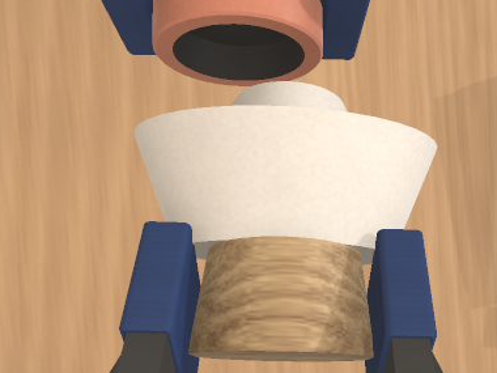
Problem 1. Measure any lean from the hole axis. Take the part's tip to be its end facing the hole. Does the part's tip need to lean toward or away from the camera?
It needs to lean toward the camera.

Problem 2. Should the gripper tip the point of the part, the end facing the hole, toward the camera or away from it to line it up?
Toward the camera

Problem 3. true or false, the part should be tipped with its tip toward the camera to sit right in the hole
true

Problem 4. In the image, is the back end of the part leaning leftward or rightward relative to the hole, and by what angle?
Leftward, 2°

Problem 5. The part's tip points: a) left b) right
b

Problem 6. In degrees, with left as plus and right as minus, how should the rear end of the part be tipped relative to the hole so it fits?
-2°

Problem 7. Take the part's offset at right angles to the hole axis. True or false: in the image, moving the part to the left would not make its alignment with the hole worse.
True

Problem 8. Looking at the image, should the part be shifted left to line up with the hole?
Yes
